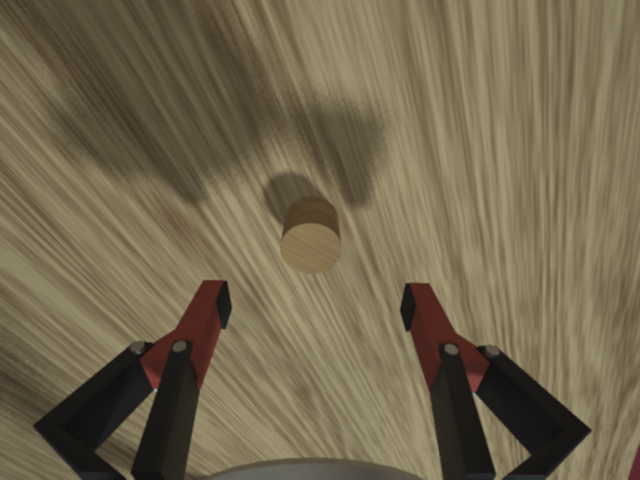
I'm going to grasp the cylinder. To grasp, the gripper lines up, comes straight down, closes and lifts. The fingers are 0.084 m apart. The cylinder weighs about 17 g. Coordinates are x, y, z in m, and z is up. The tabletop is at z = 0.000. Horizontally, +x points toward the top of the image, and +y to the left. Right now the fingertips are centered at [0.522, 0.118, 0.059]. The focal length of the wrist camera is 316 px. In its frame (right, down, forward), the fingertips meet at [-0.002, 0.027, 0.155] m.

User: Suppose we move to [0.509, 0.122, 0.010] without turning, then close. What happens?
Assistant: A finger catches its edge, and pushes it aside.

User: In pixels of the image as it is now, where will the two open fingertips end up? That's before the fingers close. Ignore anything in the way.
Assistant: [245, 256] and [376, 258]
